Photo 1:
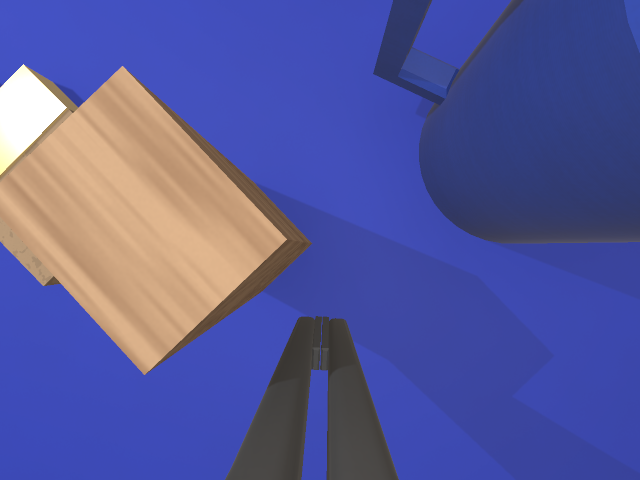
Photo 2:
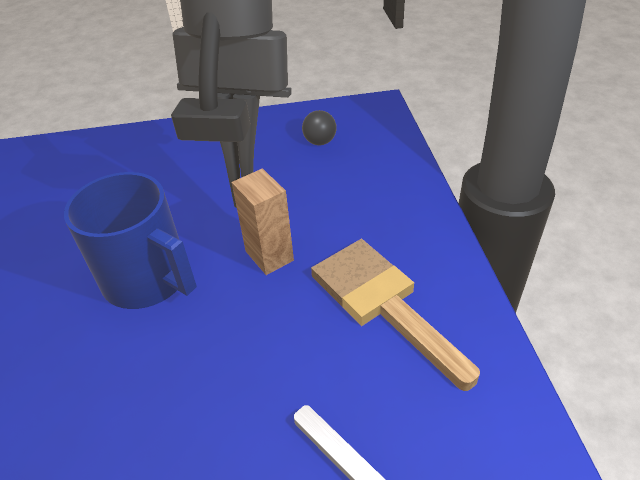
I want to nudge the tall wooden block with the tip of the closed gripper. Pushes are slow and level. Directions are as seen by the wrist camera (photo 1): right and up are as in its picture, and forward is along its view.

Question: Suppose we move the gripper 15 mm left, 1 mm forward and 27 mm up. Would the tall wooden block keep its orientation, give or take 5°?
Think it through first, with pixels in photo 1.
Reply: The push goes from (321, 325) to (276, 245).
In photo 1, it goes mostly up.
The center of mass is at (225, 231). Projected to the push's height, it's at (236, 233).
The push's line passes right of the center of mass.
Pushing up, right of the center of mass, turns it counterclockwise.
Answer: No.

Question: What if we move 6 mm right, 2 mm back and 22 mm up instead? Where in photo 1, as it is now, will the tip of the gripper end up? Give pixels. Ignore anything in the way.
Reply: (340, 259)

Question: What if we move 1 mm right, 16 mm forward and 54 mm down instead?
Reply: (324, 451)

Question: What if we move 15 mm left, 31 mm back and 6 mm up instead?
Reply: (256, 340)

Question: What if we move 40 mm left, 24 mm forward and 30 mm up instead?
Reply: (225, 236)
